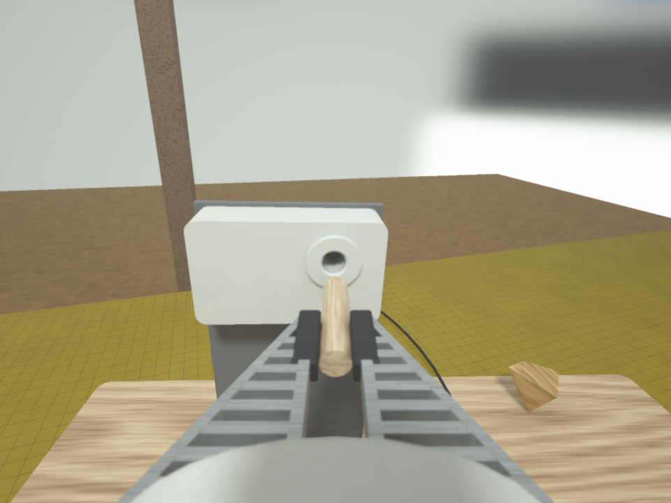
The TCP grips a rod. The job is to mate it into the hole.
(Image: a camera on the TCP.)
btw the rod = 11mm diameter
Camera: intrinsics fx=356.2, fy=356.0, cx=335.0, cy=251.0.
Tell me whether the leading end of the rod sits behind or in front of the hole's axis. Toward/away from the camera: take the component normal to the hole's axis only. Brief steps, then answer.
Leading end at [335, 281], hole at [334, 263]
Gap along the axis ≈ 2.1 mm
Pushed straight in, it lands at [335, 279]
Its miss has a component of 15.9 px away from the viewer
Scale that way ≈ 1.9 px/mm
Offset = 15.9 / 1.9 = 8.4 mm
Answer: behind
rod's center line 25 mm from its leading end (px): [335, 311]
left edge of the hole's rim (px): [322, 265]
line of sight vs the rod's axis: 29°
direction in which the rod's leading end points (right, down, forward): [0.00, -0.40, 0.91]
